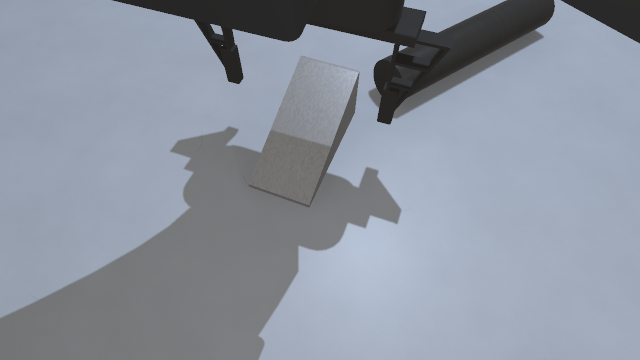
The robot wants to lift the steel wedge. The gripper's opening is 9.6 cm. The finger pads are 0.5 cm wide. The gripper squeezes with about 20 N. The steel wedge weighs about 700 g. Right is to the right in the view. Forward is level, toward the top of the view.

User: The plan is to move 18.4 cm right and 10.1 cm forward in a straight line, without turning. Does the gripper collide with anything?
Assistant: Yes.
